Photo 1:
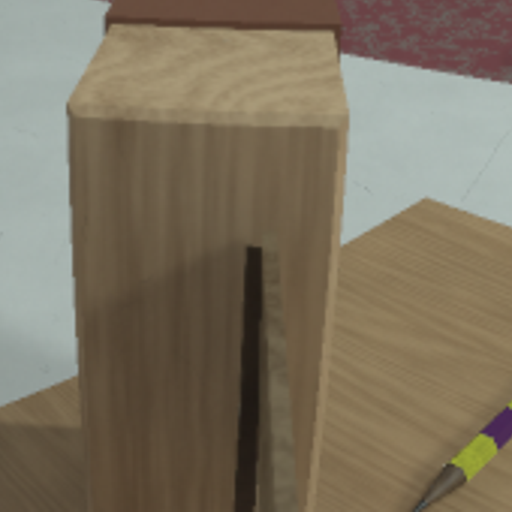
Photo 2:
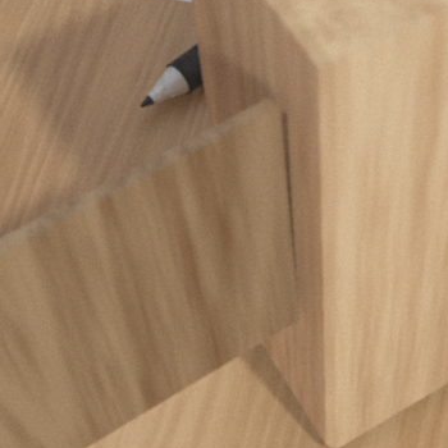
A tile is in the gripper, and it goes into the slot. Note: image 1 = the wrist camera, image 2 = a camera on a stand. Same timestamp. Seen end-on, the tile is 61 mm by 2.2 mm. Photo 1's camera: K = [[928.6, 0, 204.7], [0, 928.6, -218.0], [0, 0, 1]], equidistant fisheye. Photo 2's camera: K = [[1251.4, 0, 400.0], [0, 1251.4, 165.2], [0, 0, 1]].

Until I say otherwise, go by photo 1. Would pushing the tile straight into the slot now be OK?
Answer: Not yet. Tilt the tile's rear end 2.4° left, pivoting on its leading end. Shift the tile 3 mm left and 4 mm to the far side. Then guide it straight in.
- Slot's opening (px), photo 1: (250, 399)
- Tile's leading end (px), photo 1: (267, 385)
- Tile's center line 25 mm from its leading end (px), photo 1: (271, 490)
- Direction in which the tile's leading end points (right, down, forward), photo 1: [0.03, -0.04, 1.00]
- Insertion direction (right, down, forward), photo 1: [0.07, -0.04, 1.00]
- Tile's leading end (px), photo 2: (287, 222)
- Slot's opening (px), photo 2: (287, 221)
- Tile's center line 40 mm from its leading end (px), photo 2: (52, 355)
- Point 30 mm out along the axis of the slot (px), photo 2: (115, 310)
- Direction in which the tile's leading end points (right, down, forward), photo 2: [0.82, -0.46, 0.35]
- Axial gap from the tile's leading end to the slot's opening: 1 mm
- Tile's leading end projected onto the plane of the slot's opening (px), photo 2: (294, 218)
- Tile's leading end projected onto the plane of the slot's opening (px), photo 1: (267, 380)
